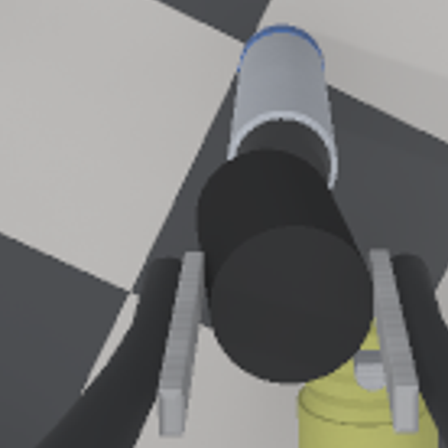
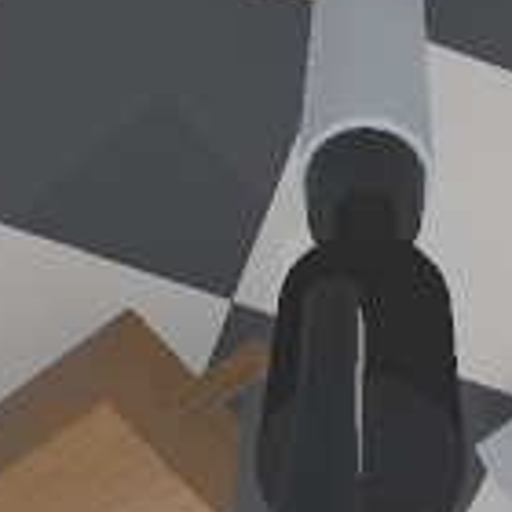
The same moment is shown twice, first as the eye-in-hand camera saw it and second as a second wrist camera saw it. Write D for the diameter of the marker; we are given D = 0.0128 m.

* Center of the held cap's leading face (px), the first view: (265, 216)
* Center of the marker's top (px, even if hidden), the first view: (282, 194)
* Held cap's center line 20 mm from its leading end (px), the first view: (282, 272)
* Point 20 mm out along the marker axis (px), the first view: (283, 243)
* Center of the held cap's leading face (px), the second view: (364, 310)
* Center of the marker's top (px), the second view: (364, 243)
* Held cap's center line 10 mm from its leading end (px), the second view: (363, 356)
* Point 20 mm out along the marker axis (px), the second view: (362, 348)
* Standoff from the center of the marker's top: 9.8 mm
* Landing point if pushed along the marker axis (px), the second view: (365, 261)
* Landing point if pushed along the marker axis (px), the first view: (266, 194)
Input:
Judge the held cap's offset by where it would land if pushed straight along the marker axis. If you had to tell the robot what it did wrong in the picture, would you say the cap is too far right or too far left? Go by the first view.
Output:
I'd say it's too far left.
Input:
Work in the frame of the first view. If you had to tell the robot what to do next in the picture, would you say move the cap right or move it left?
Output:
I'd say move it right.
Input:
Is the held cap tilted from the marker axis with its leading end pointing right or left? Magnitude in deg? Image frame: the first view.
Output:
Left, 5.6°
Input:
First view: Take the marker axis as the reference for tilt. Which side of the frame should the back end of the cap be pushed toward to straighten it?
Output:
Left
